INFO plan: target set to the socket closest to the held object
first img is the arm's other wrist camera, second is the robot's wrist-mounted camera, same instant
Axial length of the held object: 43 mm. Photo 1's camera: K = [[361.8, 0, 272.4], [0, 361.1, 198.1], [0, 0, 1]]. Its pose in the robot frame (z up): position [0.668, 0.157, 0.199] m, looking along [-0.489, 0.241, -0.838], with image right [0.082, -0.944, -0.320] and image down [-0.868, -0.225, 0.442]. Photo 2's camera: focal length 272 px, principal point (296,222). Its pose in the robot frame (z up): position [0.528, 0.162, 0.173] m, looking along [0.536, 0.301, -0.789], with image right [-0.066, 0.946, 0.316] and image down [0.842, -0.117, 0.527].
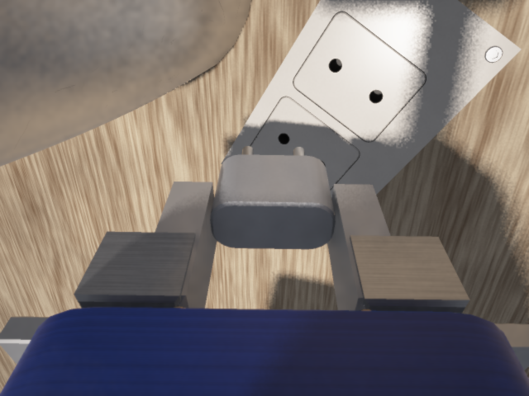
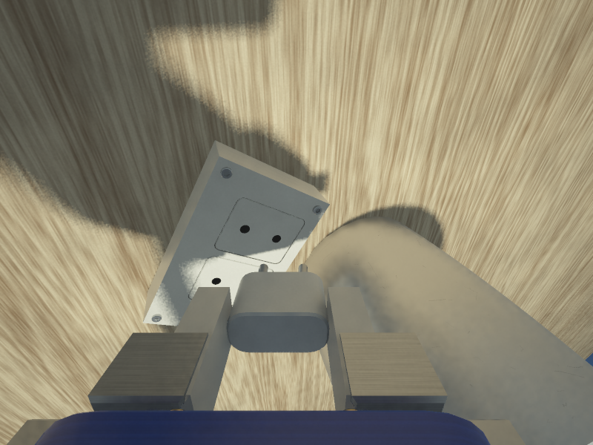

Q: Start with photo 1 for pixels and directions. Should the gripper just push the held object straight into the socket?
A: No. Swing the held object's rear end 18° left and 11° toward the top of the picture, pivoting on its leading end. Turn it 30° clockwise, as seen from its rear end. Shift the held object 5.9 mm right and 7.1 mm toward the bottom of the picture. Then guide it straight in.
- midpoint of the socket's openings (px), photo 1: (301,152)
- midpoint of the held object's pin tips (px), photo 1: (273,150)
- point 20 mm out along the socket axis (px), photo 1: (288,169)
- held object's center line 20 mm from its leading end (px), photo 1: (273,182)
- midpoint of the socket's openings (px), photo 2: (261,234)
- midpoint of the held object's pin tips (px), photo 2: (283,267)
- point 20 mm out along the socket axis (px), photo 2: (270,258)
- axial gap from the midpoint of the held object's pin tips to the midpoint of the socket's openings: 20.3 mm
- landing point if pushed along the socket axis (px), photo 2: (273,242)
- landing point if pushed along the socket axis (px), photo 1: (288,134)
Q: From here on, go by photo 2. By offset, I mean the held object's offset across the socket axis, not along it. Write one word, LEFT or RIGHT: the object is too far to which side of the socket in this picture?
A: RIGHT
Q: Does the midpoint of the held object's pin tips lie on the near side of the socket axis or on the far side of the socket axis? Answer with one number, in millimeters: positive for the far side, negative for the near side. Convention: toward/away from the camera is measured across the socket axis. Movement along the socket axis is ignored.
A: 8.2
